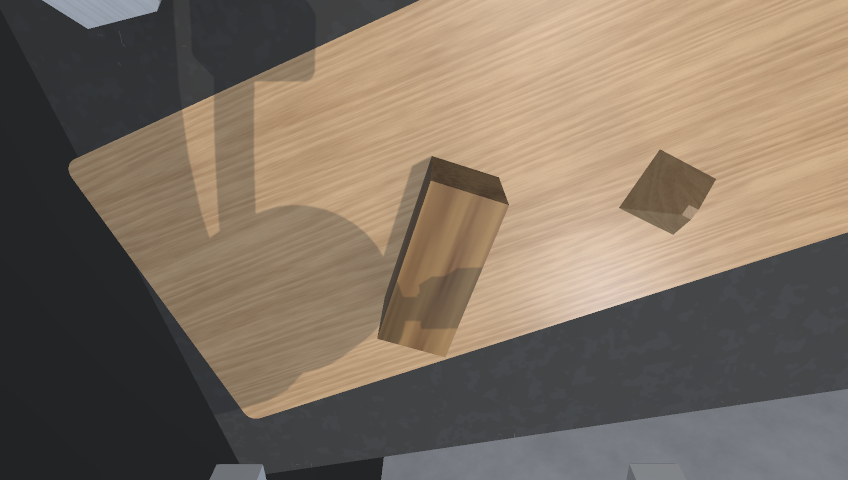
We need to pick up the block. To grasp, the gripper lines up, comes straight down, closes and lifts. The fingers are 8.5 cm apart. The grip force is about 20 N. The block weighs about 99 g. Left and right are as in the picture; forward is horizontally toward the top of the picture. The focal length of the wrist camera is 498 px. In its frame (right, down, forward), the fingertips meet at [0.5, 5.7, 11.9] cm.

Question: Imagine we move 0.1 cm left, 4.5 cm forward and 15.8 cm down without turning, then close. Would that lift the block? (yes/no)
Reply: no

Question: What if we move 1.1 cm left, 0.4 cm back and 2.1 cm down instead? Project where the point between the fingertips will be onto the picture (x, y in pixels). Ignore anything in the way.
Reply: [405, 425]
